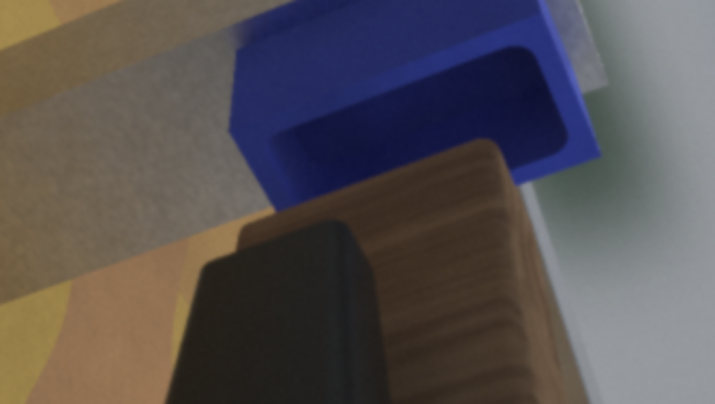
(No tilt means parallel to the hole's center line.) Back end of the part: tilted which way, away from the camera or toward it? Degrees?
Toward the camera, 8.6°
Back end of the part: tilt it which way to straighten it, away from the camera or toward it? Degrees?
Away from the camera, 8.6°
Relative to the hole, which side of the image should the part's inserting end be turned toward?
Left
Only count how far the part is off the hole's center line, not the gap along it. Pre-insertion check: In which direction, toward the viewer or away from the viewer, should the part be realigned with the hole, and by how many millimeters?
Toward the viewer, 3.9 mm
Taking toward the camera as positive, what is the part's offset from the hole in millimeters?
-3.9 mm
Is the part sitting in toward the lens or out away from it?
out
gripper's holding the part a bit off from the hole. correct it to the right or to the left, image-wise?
to the right
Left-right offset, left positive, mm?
2.9 mm
